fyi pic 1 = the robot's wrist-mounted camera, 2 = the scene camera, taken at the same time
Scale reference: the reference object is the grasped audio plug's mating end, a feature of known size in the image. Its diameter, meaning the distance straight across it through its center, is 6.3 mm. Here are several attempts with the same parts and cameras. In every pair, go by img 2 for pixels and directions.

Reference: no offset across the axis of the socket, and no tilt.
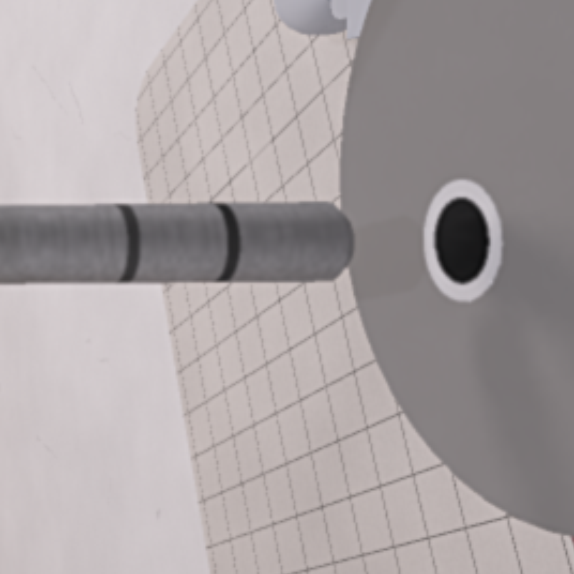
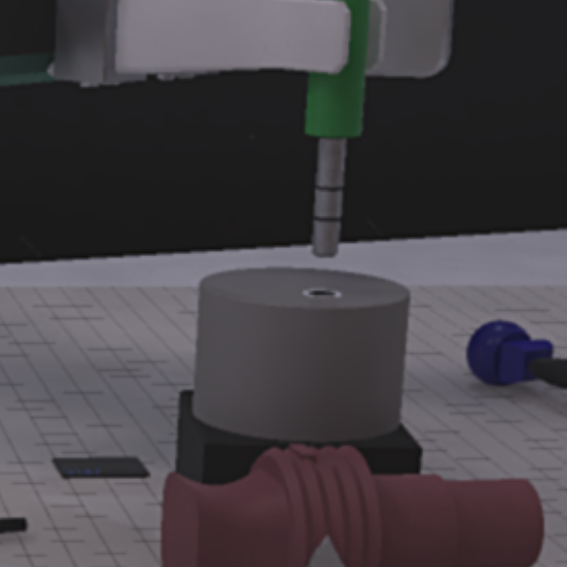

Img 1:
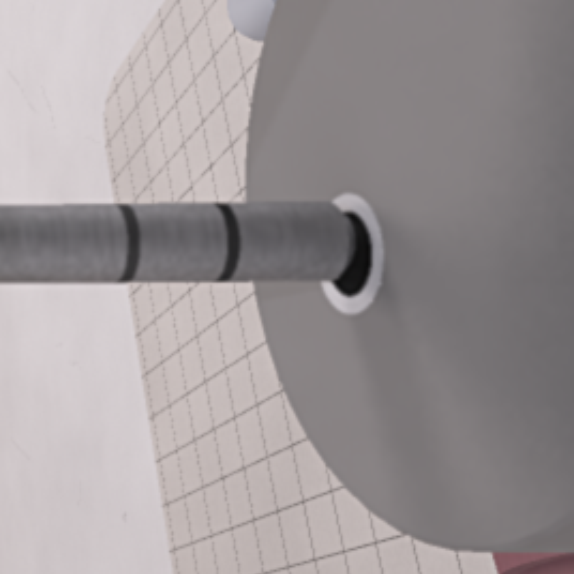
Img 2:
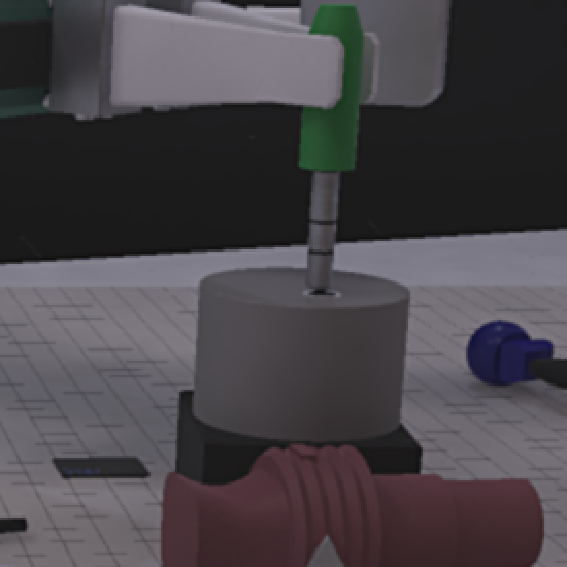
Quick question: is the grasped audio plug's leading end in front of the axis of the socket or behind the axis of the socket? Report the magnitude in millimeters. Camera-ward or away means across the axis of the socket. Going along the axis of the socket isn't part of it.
Behind, 1 mm
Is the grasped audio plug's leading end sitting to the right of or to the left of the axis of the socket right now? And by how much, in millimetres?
Left, 1 mm
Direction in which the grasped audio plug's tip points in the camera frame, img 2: [-0.02, 0.96, 0.27]
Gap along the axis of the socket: 1 mm

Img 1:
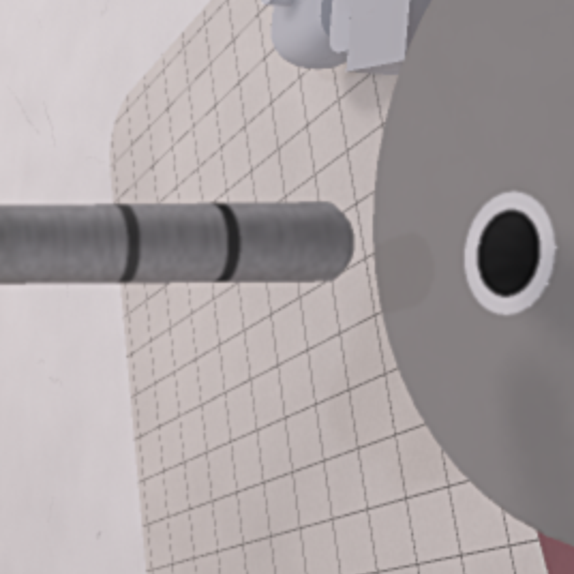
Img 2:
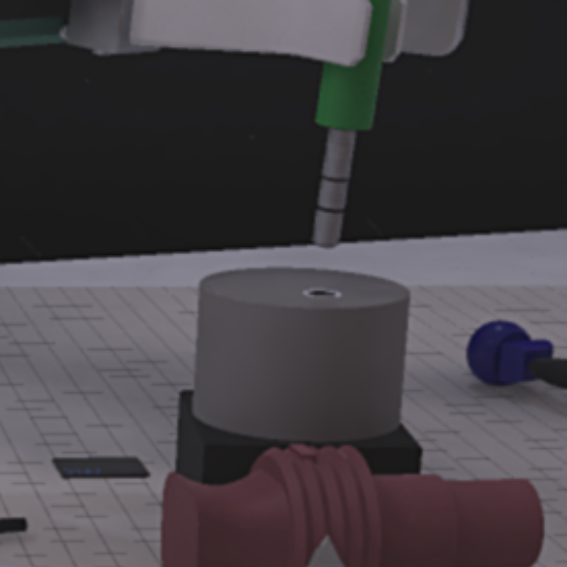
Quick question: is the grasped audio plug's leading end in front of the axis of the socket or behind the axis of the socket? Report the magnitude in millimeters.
In front, 2 mm
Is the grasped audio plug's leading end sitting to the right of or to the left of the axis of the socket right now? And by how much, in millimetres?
0 mm
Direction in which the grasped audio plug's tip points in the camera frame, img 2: [-0.08, 0.94, 0.34]
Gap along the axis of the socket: 12 mm

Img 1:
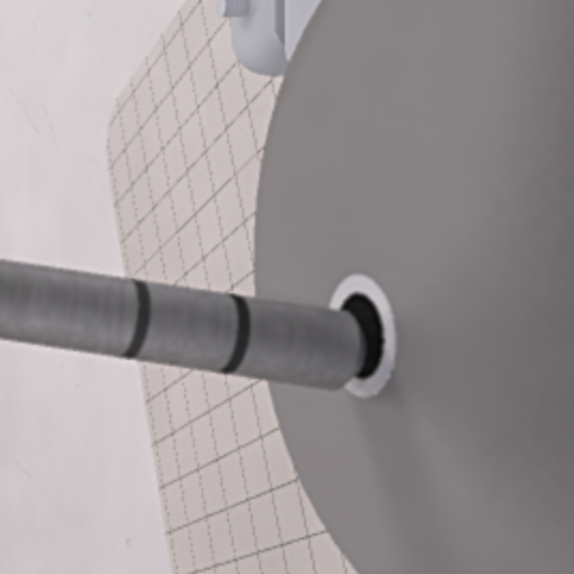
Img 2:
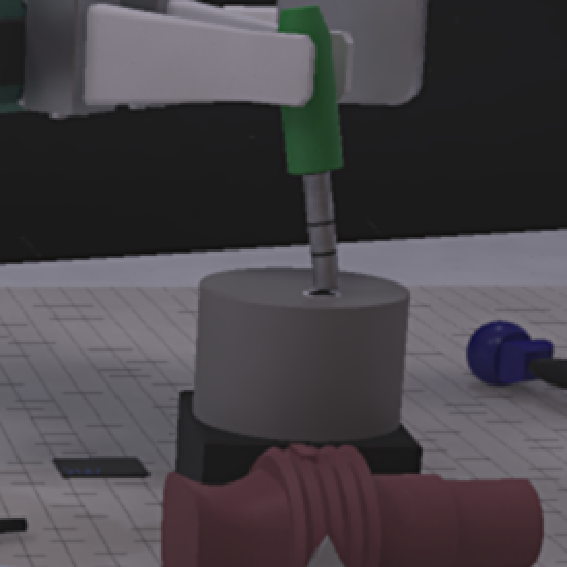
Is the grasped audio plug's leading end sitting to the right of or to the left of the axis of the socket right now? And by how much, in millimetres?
Right, 1 mm
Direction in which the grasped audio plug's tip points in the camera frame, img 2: [0.14, 0.96, 0.24]
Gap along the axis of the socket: 1 mm
